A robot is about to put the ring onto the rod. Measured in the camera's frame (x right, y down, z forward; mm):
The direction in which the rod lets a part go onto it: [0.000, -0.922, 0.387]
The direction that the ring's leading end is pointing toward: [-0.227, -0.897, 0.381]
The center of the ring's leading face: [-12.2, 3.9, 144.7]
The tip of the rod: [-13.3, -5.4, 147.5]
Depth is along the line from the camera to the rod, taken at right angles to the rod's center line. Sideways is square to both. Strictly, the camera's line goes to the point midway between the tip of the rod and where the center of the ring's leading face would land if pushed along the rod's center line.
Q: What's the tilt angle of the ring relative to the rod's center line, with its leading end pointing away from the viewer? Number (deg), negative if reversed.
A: +2

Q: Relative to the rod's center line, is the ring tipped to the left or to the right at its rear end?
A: Right

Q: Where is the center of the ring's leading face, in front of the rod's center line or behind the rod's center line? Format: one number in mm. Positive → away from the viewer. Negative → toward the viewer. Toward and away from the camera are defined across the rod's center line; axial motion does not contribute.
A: +0.9

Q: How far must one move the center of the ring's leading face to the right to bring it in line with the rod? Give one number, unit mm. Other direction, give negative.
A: -1.2
